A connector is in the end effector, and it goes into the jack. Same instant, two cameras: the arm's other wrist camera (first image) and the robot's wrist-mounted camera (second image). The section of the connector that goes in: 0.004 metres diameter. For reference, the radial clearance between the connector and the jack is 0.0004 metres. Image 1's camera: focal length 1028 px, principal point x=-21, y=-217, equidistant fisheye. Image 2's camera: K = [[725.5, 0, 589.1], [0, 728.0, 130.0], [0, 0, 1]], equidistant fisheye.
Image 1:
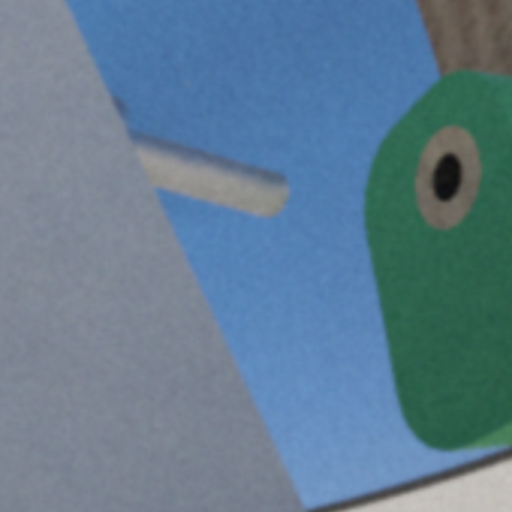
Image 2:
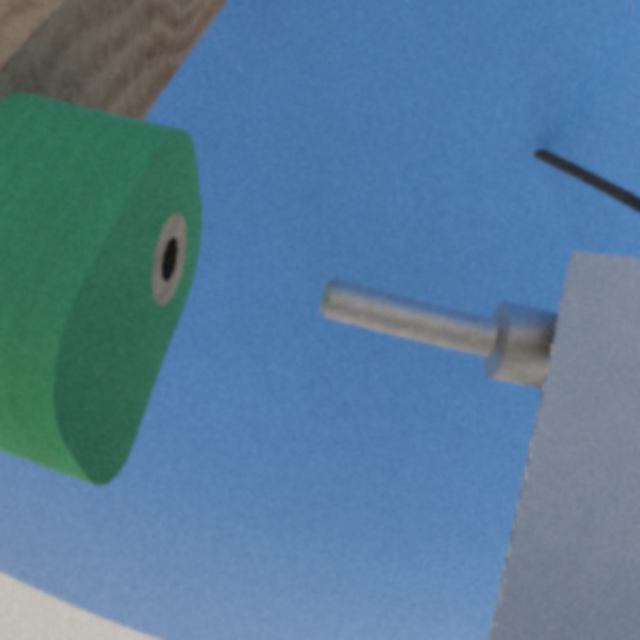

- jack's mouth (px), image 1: x=447, y=177
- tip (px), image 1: x=278, y=196
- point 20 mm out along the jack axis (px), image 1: x=263, y=159
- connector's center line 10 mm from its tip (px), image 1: x=184, y=170
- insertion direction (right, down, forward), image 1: [0.96, 0.23, 0.14]
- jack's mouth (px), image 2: x=169, y=259
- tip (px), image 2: x=322, y=295
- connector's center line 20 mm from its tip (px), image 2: x=514, y=343
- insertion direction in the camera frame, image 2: [-0.96, -0.20, -0.19]
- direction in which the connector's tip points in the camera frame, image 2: [-0.90, -0.30, -0.33]
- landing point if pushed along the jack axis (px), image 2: x=159, y=257
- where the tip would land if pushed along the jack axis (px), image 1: x=436, y=209
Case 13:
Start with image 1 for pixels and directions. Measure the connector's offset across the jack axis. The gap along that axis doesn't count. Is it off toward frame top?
No
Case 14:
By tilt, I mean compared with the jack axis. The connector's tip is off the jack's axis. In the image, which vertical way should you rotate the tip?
Up
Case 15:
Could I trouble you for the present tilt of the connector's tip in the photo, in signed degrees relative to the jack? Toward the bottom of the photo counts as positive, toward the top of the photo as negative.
+8°
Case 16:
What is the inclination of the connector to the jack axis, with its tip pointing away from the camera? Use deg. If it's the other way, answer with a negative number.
7
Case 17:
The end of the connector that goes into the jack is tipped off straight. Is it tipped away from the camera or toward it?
away
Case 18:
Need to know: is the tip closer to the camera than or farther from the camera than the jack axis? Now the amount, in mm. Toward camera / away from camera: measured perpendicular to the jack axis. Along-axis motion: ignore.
farther, 1.1 mm
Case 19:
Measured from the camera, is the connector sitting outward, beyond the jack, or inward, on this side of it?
Outward
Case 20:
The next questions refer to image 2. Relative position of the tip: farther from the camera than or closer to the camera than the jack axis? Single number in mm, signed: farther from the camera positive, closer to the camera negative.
-3.3
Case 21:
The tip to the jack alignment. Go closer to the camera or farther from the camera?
farther
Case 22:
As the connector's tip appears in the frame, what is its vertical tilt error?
Tip tilted up
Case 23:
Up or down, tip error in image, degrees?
Up 4°
